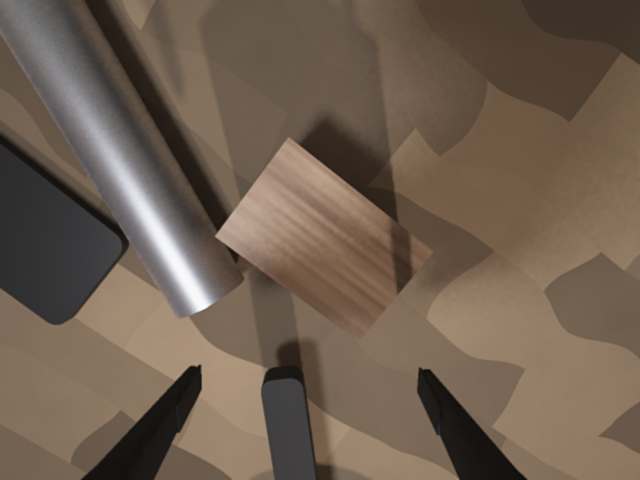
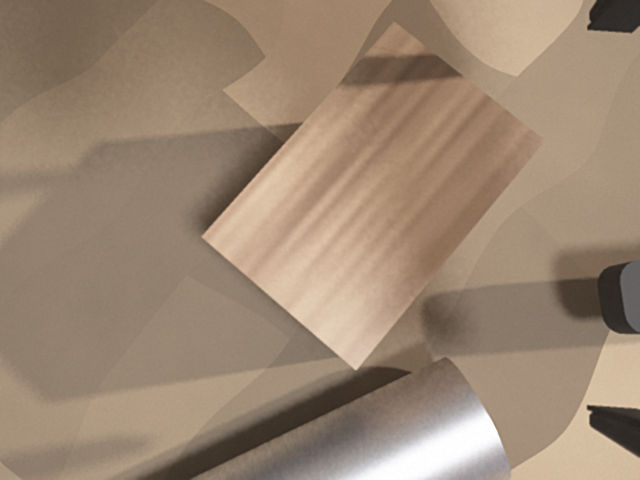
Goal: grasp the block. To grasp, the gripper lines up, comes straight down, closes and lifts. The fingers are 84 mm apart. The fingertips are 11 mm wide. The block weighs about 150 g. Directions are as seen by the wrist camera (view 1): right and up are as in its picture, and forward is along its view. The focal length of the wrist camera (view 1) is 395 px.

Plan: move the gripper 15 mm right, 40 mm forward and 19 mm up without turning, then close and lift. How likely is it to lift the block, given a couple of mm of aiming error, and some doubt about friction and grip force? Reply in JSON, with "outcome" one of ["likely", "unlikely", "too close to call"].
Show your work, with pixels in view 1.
Open fingertips: (256, 310) and (427, 312)
Their height above the table: 40 mm
Way in: clear.
The fingers overlap it by 28 mm from their tips.
They only catch its edge, so the first finger pushes it aside.
Answer: {"outcome": "unlikely"}
